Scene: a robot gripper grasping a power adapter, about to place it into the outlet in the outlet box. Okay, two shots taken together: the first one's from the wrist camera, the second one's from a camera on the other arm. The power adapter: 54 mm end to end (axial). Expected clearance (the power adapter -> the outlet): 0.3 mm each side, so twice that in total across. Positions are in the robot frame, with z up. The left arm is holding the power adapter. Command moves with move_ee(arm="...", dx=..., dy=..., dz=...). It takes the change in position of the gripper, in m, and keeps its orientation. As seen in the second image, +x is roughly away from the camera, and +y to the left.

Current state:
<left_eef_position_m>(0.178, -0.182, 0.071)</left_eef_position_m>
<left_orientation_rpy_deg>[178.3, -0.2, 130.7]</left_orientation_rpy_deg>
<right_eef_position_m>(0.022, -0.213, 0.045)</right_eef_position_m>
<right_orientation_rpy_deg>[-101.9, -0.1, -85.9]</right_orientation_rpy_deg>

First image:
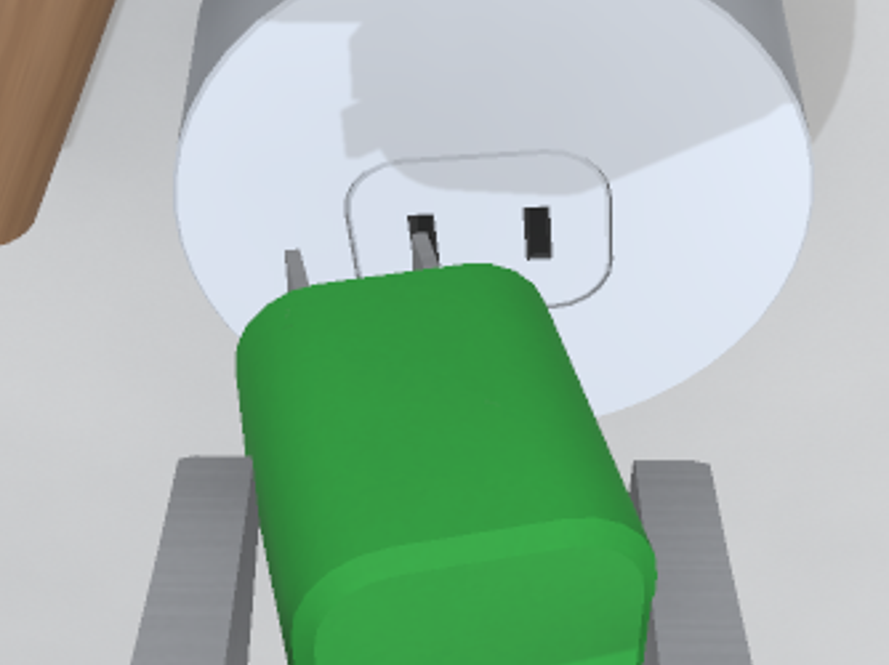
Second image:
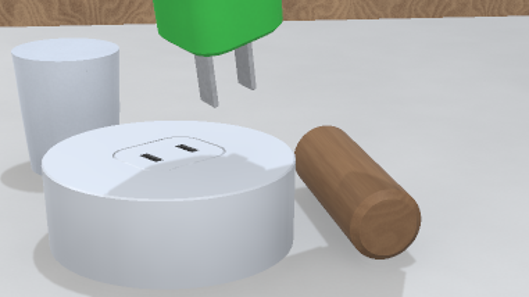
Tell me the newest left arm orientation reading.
[178.3, -0.2, 130.7]
